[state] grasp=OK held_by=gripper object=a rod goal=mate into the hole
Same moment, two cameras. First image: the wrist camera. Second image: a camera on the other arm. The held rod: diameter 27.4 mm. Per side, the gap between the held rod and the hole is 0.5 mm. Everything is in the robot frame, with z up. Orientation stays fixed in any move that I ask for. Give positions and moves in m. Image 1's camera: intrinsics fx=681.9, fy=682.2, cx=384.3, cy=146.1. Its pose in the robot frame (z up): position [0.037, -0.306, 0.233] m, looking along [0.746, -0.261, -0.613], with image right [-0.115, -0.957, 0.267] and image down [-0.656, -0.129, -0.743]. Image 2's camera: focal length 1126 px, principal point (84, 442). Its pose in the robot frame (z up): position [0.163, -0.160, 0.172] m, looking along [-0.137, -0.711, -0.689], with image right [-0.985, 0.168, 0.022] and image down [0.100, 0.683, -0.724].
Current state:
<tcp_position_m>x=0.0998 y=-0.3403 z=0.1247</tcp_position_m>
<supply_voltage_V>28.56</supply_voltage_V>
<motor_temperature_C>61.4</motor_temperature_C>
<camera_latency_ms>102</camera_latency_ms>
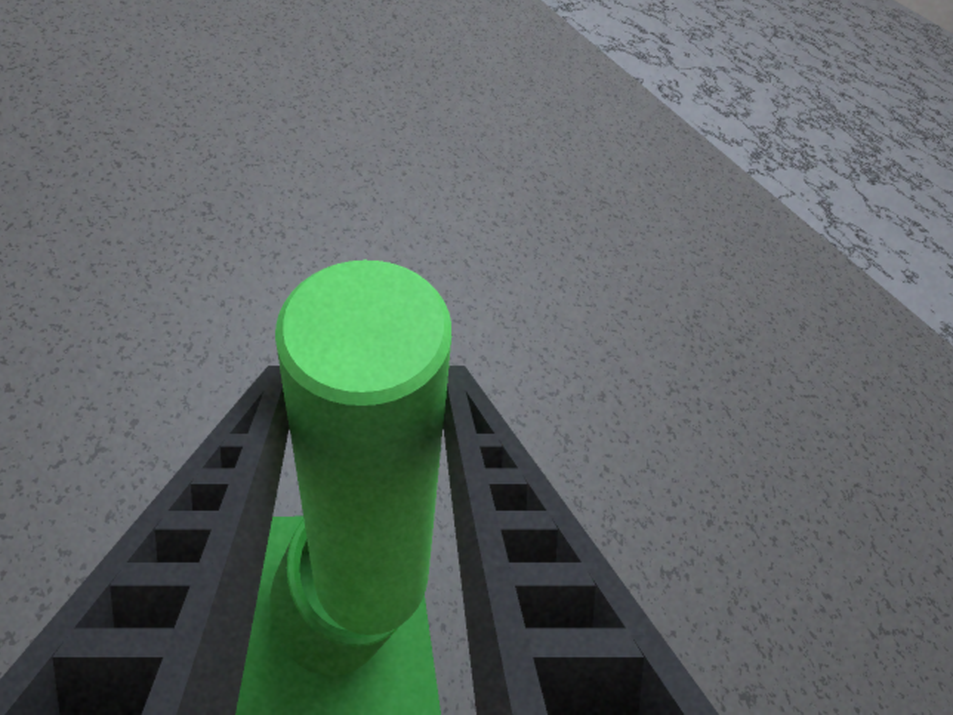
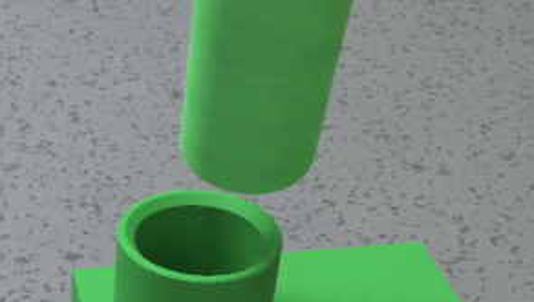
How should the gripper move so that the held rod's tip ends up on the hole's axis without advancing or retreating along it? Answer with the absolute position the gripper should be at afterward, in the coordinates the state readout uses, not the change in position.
x=0.1073 y=-0.3417 z=0.1247

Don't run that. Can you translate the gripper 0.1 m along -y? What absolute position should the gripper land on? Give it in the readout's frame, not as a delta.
x=0.0998 y=-0.4403 z=0.1247

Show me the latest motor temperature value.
61.4 C
